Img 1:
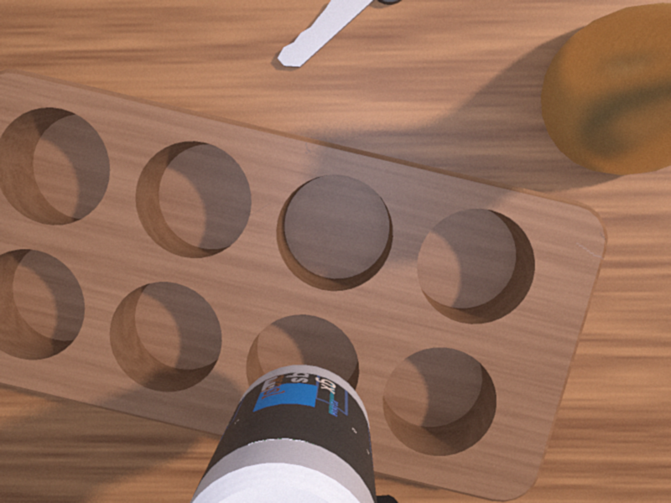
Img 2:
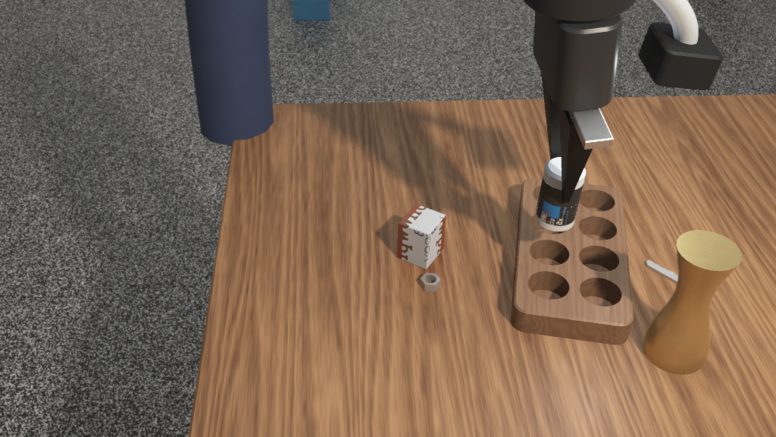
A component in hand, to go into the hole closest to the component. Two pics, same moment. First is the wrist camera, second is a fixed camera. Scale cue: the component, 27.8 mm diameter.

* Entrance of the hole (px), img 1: [302, 369]
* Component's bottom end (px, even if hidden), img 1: [301, 427]
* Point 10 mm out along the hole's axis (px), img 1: [298, 383]
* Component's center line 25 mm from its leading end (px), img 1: [290, 487]
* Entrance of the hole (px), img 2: [549, 252]
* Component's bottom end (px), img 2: [554, 221]
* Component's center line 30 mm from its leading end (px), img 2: [561, 187]
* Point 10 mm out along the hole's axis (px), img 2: [551, 241]
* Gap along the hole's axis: 31.5 mm
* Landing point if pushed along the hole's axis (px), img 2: [547, 254]
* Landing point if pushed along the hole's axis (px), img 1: [312, 376]
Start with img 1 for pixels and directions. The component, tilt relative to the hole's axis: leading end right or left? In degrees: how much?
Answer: Left, 0.7°
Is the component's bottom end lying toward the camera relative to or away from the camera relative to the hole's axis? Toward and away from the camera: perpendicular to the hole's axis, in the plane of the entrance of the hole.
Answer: Away
